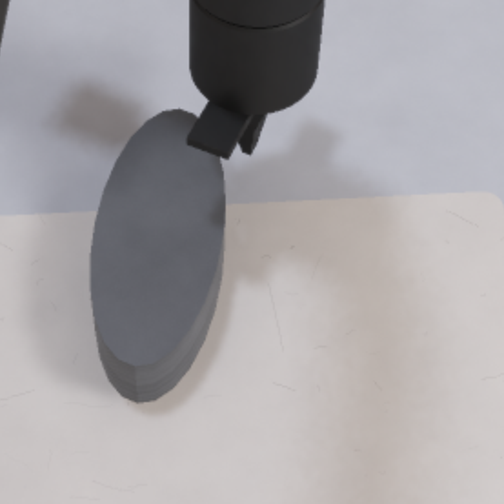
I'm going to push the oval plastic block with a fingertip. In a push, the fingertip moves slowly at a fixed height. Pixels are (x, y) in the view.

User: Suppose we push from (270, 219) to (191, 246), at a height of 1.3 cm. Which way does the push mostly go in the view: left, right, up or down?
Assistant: left

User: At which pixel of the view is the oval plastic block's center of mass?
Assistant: (159, 250)

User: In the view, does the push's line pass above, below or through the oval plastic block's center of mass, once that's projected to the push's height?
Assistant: Through it

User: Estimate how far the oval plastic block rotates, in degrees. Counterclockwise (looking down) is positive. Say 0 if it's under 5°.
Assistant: 0
